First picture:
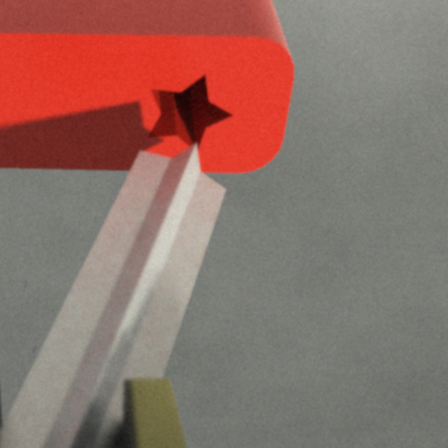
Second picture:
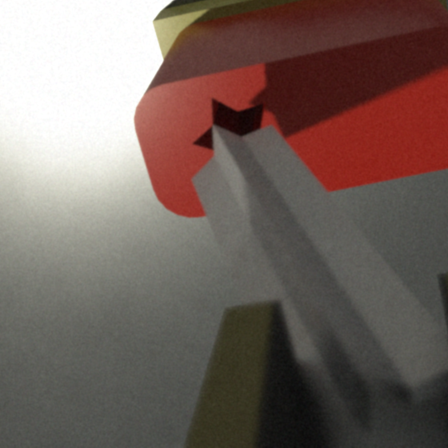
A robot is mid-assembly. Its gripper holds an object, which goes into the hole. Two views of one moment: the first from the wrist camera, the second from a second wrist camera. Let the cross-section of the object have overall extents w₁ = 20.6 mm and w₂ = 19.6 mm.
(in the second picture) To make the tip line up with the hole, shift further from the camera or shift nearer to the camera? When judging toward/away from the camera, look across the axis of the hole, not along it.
further
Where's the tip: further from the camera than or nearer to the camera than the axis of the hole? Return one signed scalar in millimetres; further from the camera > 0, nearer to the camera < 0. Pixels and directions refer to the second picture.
-4
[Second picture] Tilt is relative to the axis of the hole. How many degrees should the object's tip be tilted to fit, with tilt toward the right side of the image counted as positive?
14°
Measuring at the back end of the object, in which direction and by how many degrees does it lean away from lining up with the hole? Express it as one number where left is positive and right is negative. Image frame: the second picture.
-14°
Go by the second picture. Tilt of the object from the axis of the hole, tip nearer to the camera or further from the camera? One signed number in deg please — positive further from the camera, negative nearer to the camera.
6
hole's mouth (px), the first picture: (186, 114)
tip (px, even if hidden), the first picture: (178, 178)
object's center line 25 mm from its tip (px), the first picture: (152, 242)
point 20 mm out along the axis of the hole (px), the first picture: (192, 158)
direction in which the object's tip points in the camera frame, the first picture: [0.32, -0.60, 0.74]
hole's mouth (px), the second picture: (235, 134)
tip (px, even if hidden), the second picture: (238, 161)
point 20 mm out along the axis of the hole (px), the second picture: (229, 166)
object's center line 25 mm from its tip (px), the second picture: (265, 205)
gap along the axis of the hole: 25 mm
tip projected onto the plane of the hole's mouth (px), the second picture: (245, 122)
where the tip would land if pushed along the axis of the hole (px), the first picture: (173, 123)
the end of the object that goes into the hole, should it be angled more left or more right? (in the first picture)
left
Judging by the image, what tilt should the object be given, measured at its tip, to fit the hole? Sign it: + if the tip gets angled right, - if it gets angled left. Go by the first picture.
-15°
